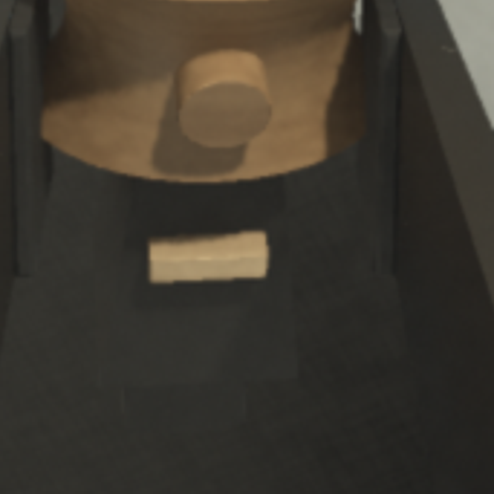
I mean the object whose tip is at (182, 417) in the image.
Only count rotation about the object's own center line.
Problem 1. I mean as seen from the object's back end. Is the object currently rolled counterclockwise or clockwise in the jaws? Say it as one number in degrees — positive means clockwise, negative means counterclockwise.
-6
